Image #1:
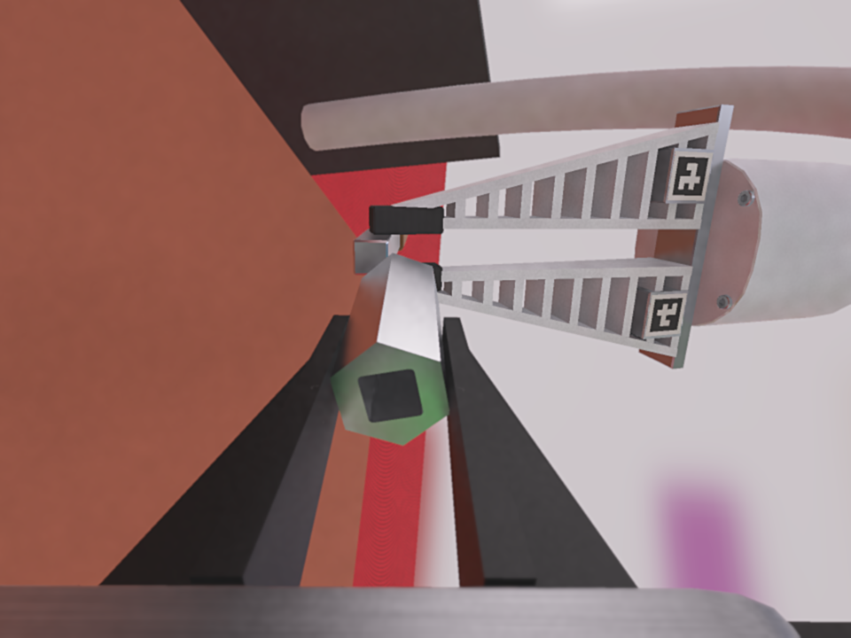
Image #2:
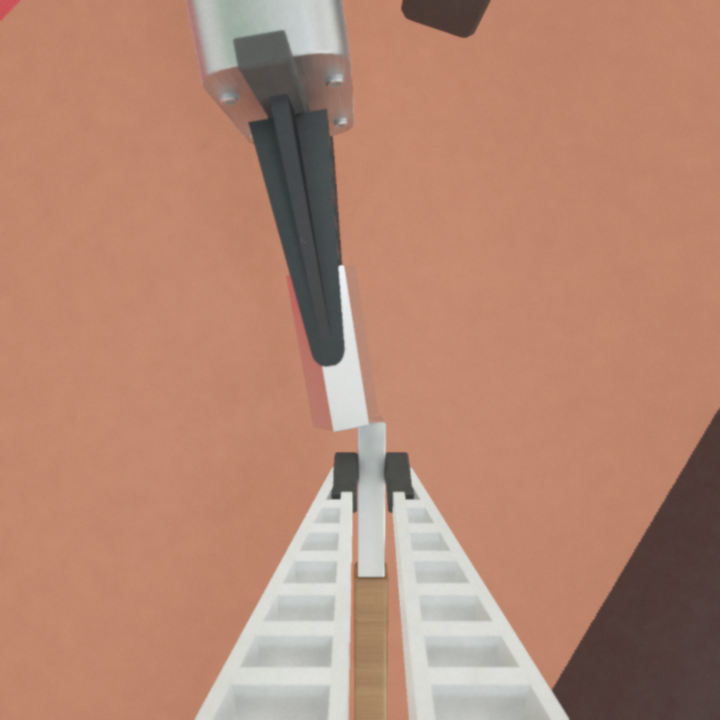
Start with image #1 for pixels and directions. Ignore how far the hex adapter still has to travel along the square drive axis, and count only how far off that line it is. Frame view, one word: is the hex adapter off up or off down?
down
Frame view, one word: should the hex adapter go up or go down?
up
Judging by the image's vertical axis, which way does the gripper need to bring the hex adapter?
Up
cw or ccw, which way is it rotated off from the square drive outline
ccw
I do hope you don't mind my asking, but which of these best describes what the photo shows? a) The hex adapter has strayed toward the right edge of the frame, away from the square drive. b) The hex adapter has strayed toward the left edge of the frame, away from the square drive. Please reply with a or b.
a
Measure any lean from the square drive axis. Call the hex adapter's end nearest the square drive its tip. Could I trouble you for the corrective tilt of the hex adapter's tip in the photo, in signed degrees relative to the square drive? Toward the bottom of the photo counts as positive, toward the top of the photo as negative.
+8.9°
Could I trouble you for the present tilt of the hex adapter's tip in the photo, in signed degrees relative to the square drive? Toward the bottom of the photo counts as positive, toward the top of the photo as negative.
-8.9°
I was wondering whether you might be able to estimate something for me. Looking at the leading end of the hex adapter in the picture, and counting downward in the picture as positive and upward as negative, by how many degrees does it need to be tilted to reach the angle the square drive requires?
+8.9°
